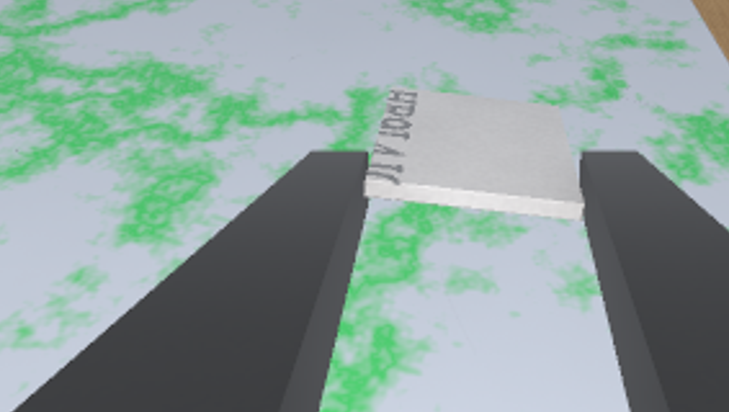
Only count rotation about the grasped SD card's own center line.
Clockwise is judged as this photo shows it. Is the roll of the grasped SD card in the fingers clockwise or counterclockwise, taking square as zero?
clockwise
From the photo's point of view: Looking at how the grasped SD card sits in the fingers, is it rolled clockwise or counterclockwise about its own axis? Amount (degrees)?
clockwise, 7°
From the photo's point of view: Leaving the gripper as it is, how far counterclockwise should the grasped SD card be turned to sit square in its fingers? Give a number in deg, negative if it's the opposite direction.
7
